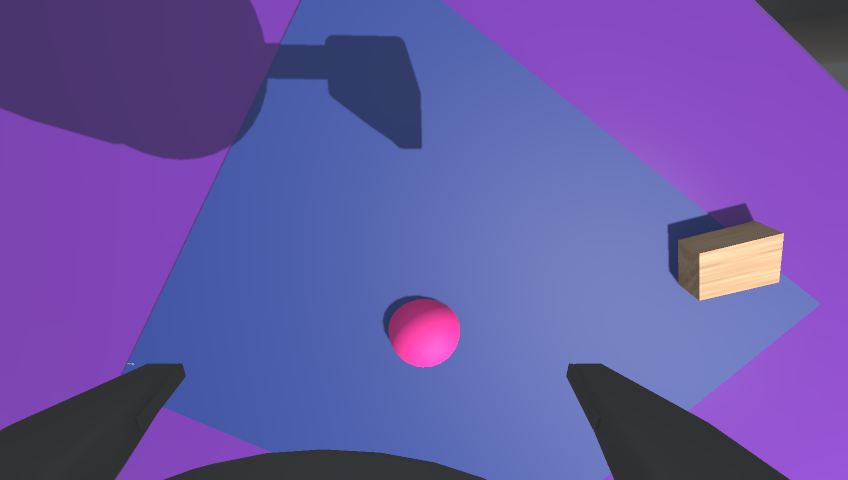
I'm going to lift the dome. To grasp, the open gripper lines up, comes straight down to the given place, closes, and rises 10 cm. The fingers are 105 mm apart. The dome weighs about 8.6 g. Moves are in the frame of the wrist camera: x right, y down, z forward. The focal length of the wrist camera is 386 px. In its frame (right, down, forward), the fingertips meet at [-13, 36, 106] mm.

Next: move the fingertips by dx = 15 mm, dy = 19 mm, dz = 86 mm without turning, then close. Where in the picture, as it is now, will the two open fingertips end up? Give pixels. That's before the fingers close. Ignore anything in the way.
[323, 349] and [533, 349]

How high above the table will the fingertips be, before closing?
15 mm

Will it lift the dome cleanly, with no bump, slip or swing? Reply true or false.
false
